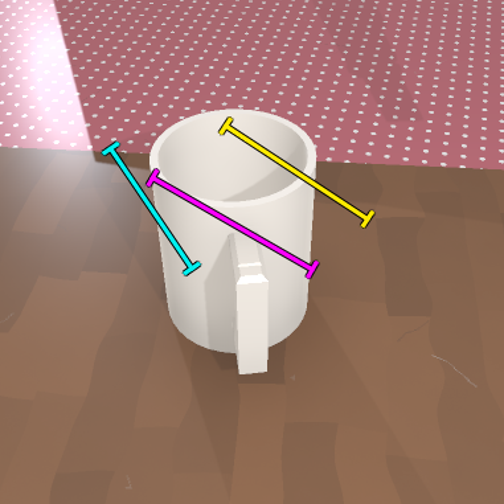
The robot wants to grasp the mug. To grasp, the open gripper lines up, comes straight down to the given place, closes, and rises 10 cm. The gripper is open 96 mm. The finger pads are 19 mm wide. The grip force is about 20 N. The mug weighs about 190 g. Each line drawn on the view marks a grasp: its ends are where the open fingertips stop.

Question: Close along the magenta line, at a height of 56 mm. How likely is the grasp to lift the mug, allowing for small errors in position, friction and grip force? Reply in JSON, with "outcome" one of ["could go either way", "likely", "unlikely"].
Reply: {"outcome": "likely"}
